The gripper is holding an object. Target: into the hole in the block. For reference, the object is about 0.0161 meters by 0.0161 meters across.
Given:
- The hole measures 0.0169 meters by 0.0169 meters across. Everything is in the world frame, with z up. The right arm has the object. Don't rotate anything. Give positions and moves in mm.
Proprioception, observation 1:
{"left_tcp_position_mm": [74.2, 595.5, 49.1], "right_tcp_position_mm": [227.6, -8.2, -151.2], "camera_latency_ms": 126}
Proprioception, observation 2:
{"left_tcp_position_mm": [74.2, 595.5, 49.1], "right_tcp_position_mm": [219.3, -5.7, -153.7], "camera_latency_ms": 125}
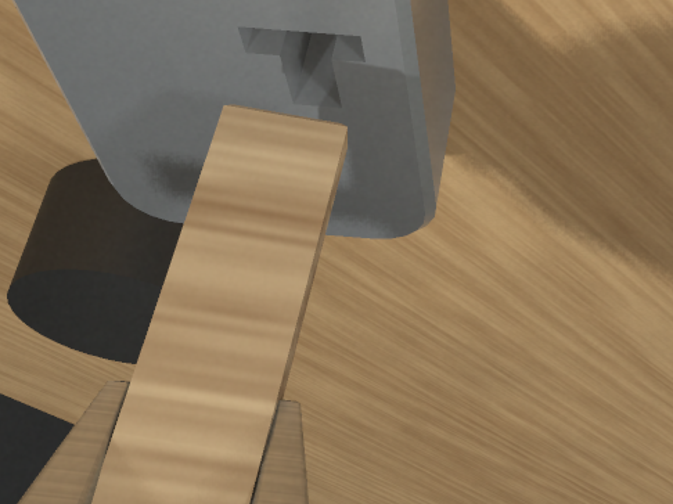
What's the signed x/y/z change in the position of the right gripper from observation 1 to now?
[-8.3, 2.5, -2.5]
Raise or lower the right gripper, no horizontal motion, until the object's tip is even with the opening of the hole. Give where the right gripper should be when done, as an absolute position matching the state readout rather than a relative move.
[219.3, -5.7, -166.3]
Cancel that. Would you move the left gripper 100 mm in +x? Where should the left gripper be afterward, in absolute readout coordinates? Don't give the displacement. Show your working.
Now at [74.2, 595.5, 49.1]
Move by [100.0, 0.0, 0.0]
x: 74.2 + 100.0 = 174.2
y: 595.5 + 0.0 = 595.5
z: 49.1 + 0.0 = 49.1
=> [174.2, 595.5, 49.1]
